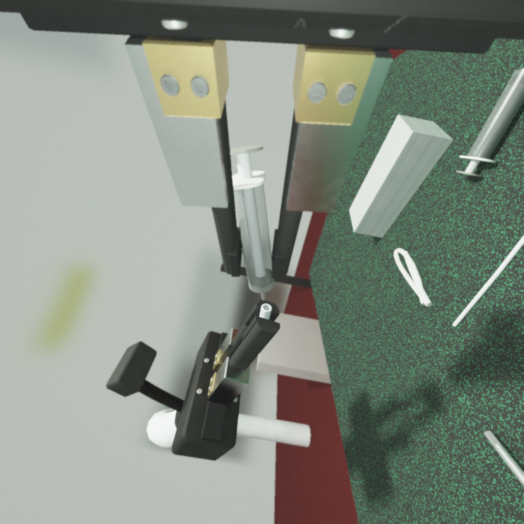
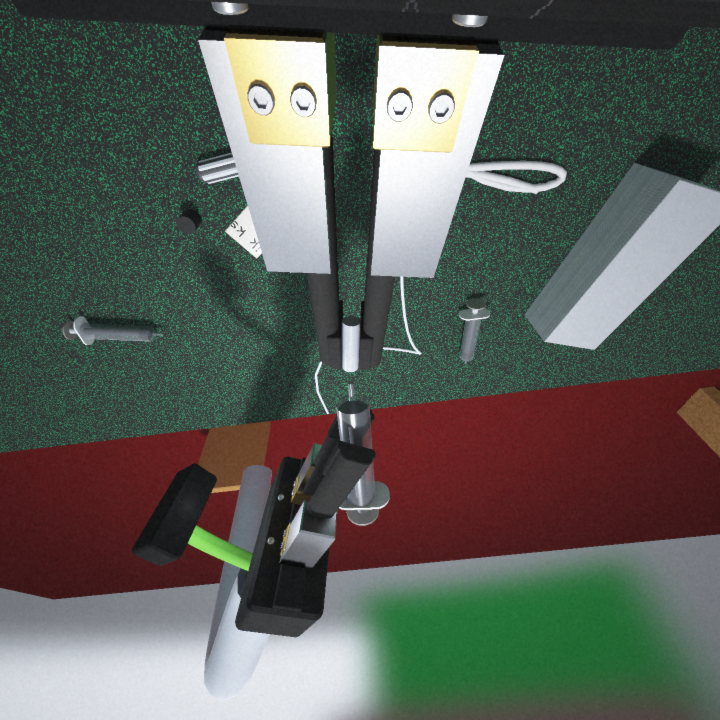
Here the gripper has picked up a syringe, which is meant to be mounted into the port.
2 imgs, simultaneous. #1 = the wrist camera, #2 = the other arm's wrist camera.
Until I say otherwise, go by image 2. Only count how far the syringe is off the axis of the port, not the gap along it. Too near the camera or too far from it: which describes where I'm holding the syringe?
Too near the camera.

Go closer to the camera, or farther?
Farther.

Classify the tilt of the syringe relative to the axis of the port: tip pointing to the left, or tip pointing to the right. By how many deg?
Left, 6 degrees

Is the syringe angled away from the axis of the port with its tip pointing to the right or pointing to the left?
Left

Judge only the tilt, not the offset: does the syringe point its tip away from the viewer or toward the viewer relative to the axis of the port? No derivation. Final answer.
Away
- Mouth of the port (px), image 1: (266, 307)
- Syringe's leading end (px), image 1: (264, 299)
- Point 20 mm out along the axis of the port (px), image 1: (270, 289)
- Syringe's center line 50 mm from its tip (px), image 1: (255, 240)
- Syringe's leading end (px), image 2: (350, 383)
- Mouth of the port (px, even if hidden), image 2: (350, 367)
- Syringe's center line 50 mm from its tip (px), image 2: (357, 452)
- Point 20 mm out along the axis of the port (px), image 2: (350, 392)
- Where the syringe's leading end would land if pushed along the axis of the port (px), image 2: (350, 371)
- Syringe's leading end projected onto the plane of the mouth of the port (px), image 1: (262, 306)

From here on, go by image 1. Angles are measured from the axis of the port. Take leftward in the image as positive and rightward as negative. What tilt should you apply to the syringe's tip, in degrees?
15°

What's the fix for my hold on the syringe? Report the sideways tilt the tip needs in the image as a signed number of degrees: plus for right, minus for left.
-15°
